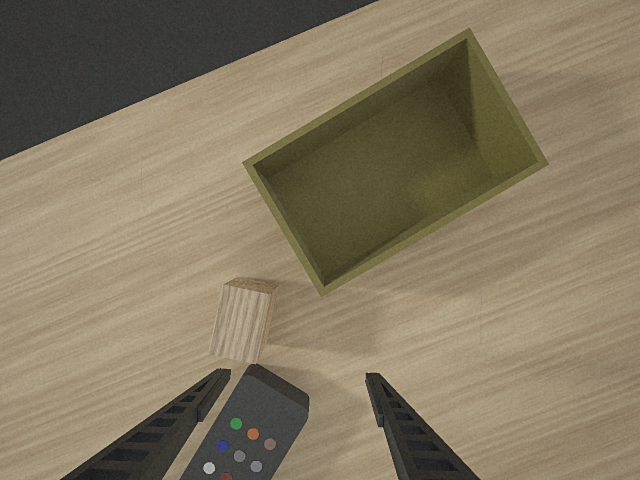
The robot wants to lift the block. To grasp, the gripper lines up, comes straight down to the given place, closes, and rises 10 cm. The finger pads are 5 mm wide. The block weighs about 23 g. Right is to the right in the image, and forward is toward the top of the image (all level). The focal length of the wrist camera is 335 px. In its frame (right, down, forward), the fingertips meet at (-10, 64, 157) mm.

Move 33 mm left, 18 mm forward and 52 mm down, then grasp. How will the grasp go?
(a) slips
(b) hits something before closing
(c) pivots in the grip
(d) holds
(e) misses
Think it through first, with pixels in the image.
Open fingertips: (201, 310) and (302, 312)
Their height above the table: 13 mm
Way in: clear.
The fingers overlap it by 22 mm from their tips.
Width at the pads: 28 mm
Once gripped, the pads press on it about 10° from head-on.
Weight: about 23 g
Center of mass: (246, 316), 3 mm horizontally from the middle of where it's gripped
The pads can hold that.
Answer: d

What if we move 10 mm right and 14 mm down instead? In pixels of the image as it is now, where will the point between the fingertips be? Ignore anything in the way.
(320, 364)

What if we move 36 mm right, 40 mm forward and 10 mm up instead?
(378, 293)

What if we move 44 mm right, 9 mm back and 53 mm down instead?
(374, 355)

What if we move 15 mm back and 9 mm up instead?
(296, 418)

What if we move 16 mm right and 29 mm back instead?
(332, 437)

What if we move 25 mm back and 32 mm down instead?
(302, 395)

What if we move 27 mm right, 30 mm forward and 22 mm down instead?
(351, 302)

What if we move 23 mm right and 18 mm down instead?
(345, 361)
